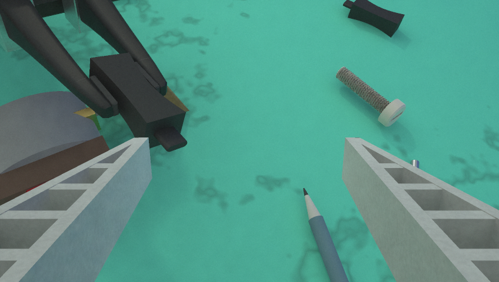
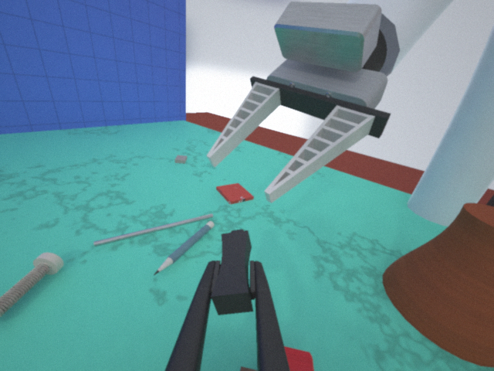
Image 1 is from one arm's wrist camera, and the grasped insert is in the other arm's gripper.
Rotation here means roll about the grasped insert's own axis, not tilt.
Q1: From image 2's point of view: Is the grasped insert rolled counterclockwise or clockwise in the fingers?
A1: counterclockwise
